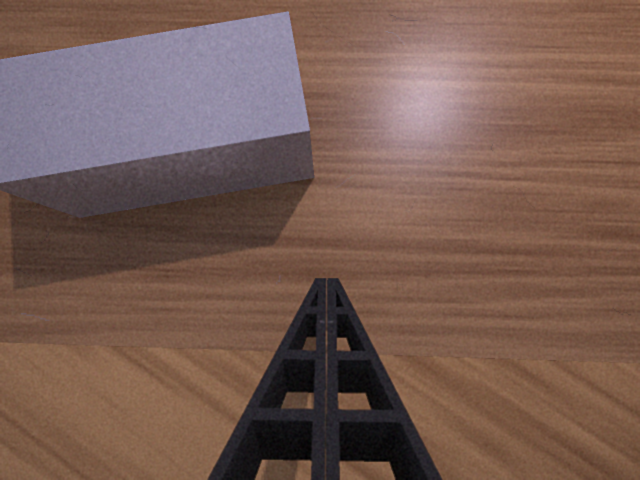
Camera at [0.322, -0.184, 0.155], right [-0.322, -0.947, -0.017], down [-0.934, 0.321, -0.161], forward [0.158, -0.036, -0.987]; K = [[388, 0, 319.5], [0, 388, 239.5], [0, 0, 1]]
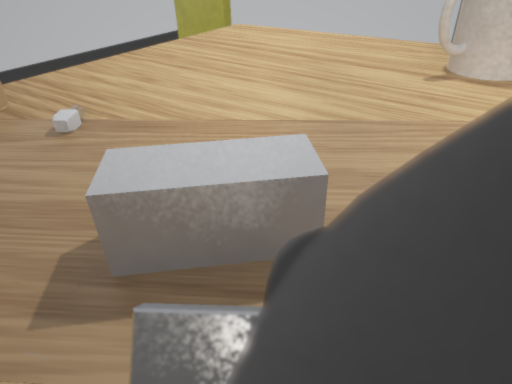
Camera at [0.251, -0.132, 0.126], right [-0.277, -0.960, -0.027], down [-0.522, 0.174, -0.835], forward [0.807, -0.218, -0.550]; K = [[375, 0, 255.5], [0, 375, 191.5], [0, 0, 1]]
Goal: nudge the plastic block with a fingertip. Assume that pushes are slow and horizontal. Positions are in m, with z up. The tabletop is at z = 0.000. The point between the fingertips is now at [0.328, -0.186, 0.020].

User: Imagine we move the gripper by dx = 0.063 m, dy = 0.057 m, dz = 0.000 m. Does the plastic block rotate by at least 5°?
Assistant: Yes

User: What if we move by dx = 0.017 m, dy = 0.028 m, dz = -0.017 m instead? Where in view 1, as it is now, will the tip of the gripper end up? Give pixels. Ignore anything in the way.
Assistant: [246, 268]

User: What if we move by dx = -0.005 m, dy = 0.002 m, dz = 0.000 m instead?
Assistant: [325, 300]

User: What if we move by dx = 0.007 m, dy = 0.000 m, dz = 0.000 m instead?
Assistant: [320, 266]

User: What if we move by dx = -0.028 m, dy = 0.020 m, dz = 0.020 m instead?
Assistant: [293, 400]

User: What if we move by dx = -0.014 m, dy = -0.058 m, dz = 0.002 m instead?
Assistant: [499, 268]

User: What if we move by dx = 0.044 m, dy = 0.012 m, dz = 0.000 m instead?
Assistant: [256, 180]

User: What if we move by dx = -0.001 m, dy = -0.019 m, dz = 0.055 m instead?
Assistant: [413, 248]
